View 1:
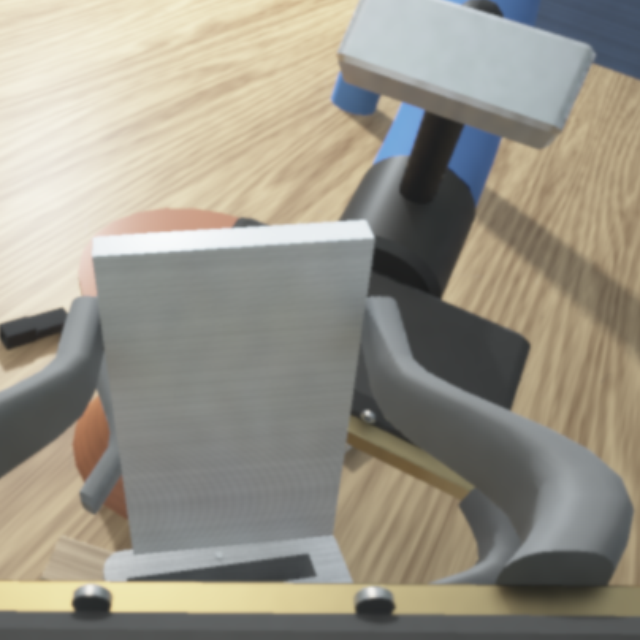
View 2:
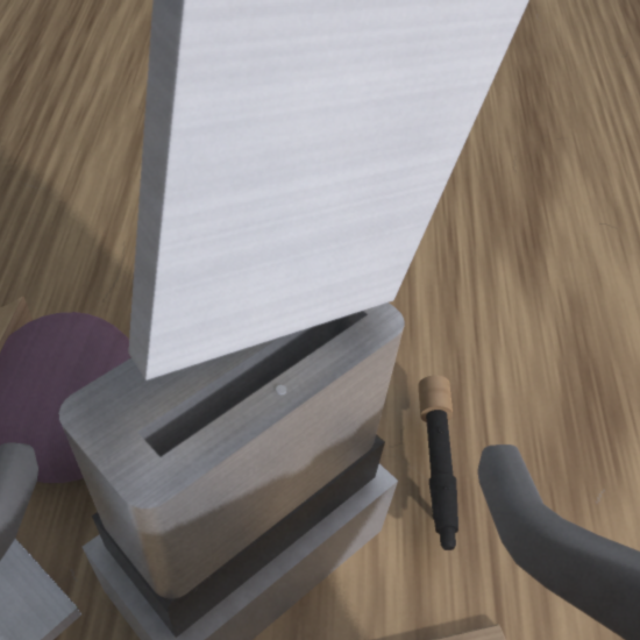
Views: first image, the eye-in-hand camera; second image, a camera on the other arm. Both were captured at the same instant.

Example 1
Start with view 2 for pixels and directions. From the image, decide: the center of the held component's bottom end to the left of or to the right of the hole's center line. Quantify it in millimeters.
right, 2.1 mm

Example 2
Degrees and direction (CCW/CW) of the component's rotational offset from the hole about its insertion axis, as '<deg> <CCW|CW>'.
9 CW

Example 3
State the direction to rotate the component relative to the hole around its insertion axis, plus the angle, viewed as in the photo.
counterclockwise, 9°

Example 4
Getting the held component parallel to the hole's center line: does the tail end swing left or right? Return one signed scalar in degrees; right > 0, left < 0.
-11

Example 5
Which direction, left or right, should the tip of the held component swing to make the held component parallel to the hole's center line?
right

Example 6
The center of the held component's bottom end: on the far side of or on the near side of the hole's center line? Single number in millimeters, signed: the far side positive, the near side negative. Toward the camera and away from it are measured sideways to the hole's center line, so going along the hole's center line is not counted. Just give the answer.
-2.1

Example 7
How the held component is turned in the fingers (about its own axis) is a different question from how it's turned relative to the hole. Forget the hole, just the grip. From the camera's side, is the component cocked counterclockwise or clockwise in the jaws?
counterclockwise

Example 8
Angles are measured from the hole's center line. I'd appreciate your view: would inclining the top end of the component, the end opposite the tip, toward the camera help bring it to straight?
Yes

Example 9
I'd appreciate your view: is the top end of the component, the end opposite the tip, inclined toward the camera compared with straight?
No

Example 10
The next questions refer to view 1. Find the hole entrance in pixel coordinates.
[224, 577]

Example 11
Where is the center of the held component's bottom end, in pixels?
[232, 534]

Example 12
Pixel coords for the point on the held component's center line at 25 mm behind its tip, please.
[233, 472]

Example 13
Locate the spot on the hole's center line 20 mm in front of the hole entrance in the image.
[240, 534]

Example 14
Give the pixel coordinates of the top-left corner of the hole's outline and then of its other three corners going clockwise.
[126, 578], [308, 553], [317, 576], [130, 604]

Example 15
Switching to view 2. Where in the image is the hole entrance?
[259, 370]

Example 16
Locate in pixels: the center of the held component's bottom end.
[271, 325]

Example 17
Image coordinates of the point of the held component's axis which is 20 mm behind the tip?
[298, 229]

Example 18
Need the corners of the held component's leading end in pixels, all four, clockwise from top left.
[128, 353], [373, 280], [393, 301], [145, 381]

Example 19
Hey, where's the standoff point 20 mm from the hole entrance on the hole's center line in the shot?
[259, 296]

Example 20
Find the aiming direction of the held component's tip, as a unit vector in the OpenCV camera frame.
[-0.18, 0.62, 0.77]

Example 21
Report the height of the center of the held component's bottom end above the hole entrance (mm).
15.2 mm

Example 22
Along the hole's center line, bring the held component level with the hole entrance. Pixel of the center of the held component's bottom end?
[270, 378]

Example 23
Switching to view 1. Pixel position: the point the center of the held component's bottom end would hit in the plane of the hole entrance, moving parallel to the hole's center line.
[221, 567]

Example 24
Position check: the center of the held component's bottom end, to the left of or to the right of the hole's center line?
left

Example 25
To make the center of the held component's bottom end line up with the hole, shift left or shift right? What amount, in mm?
right, 1.8 mm
